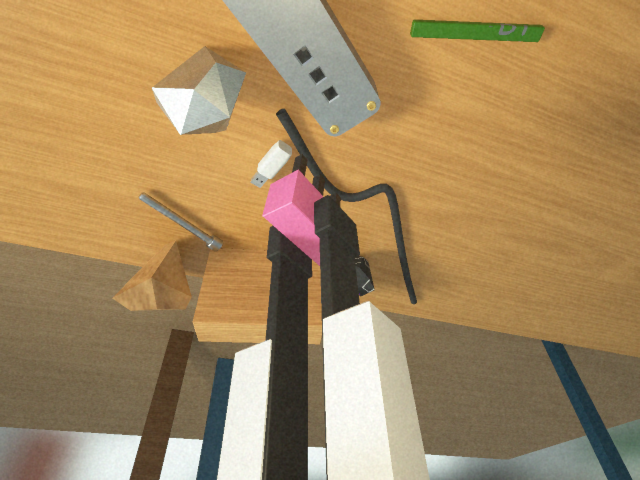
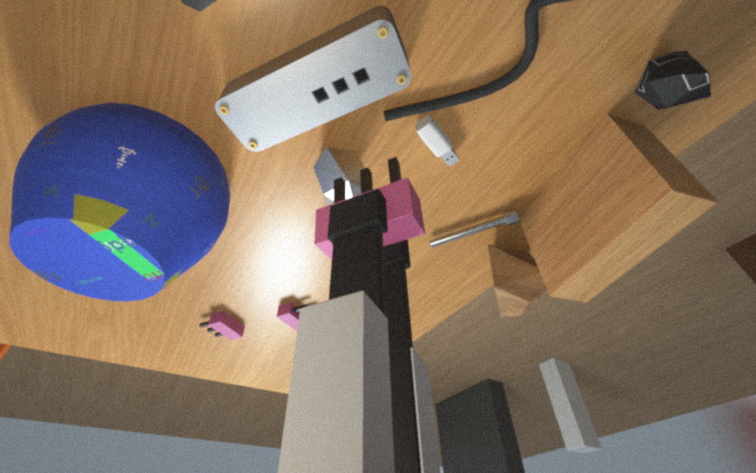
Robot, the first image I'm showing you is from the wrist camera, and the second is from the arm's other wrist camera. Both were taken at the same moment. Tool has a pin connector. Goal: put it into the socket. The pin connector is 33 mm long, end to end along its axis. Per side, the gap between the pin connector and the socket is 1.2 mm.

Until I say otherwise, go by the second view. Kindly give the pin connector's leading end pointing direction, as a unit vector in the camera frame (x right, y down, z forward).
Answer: [-0.06, -0.81, 0.58]
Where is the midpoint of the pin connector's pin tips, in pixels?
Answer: x=366, y=171
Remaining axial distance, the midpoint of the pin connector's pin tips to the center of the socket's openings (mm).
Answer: 67.9 mm
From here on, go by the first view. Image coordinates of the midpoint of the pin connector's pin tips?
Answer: x=319, y=178
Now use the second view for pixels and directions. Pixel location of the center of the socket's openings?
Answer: x=340, y=85
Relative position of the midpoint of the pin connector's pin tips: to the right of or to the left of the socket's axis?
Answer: Right
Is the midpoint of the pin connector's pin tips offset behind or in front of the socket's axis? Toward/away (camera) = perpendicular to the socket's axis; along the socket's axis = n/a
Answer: Behind
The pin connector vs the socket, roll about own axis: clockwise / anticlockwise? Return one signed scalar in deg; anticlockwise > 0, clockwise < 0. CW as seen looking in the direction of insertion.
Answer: 0
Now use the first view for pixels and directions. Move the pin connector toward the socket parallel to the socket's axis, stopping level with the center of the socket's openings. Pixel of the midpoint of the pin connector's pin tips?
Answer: x=316, y=101
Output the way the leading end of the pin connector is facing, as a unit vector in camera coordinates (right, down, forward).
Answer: [0.09, -0.77, 0.63]
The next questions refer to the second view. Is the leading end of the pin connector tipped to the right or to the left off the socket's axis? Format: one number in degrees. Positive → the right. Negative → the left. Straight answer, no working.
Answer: -3
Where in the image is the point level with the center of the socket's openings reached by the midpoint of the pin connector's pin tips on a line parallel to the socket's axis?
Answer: x=365, y=91
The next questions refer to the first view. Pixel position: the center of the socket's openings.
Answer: x=317, y=76
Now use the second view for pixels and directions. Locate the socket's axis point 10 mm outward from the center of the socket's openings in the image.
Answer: x=339, y=95
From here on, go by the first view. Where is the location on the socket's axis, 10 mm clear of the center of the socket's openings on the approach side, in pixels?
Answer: x=318, y=84
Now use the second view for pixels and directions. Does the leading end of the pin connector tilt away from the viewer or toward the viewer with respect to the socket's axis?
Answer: Toward
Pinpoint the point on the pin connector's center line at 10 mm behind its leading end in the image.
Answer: x=366, y=189
